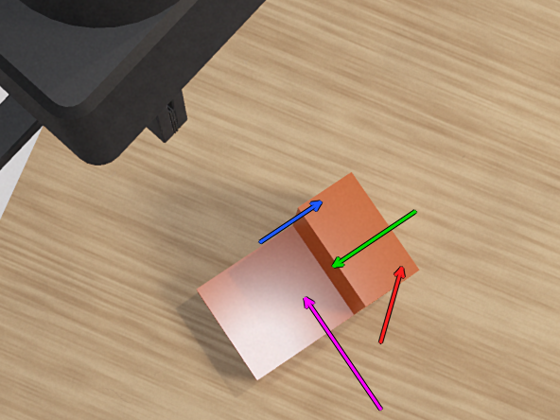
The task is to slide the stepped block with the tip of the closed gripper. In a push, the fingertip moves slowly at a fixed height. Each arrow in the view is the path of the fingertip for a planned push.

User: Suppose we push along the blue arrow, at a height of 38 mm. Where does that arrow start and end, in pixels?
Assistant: From (260, 241) to (319, 202)

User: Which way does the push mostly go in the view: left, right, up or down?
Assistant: right

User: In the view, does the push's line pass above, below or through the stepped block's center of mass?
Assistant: Above it

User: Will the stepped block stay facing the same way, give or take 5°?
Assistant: No.
